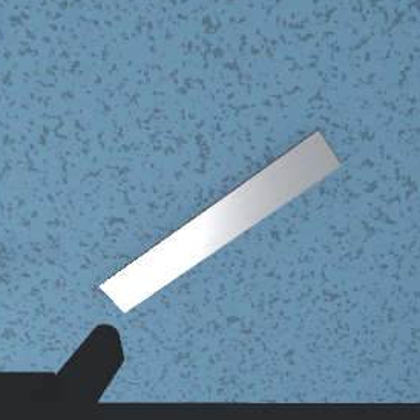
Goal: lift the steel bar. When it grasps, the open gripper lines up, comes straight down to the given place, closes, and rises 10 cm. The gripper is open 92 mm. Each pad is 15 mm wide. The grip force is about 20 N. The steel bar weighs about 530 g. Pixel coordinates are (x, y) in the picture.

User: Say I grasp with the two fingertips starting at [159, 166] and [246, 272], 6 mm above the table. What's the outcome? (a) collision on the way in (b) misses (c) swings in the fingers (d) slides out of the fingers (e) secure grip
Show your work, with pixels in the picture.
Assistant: Way in: clear.
The fingers overlap it by 8 mm from their tips.
Width at the pads: 25 mm
Once gripped, the pads press on it head-on.
Weight: about 530 g
Center of mass: [214, 226], 4 mm horizontally from the middle of where it's gripped
The pads can hold that.
Answer: e
